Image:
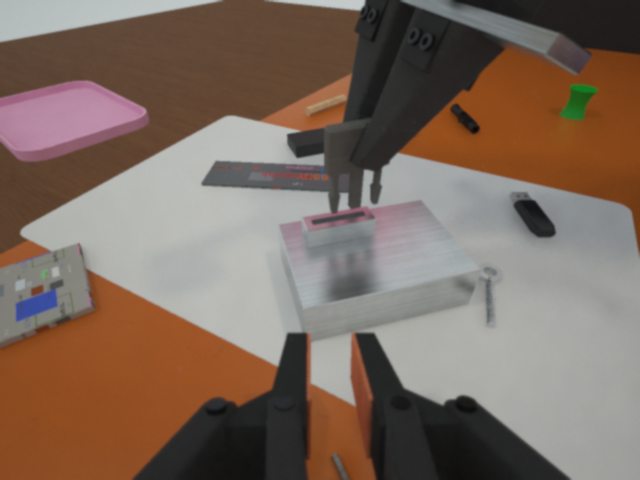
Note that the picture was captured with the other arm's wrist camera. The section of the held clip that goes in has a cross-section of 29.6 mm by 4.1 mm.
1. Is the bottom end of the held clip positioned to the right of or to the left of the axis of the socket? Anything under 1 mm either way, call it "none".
Right
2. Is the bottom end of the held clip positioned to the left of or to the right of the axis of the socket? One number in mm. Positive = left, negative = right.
-8.0
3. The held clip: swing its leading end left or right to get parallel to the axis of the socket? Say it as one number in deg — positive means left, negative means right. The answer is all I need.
-0.4
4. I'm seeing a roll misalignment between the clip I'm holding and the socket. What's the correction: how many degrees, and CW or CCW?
4.7° CW
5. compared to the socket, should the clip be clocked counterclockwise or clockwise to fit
clockwise
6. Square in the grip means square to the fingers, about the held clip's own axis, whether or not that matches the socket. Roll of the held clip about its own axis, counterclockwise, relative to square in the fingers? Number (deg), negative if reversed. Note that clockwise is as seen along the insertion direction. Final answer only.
0.0
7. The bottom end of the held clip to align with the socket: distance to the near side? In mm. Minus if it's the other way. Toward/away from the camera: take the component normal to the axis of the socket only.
4.1
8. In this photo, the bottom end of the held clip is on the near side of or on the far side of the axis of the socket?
Far side
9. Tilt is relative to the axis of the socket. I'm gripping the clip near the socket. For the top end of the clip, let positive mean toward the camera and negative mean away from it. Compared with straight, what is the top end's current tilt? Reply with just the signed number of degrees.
1.8
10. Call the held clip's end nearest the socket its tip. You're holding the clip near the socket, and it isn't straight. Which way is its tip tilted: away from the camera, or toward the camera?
away
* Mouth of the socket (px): (338, 217)
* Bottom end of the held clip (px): (354, 206)
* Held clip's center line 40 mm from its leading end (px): (359, 138)
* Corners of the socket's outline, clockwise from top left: (310, 220), (363, 210), (366, 215), (312, 225)
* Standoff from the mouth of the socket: 4.8 mm
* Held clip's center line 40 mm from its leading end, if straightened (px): (358, 136)
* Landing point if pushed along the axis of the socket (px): (353, 213)
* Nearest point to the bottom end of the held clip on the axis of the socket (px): (338, 210)
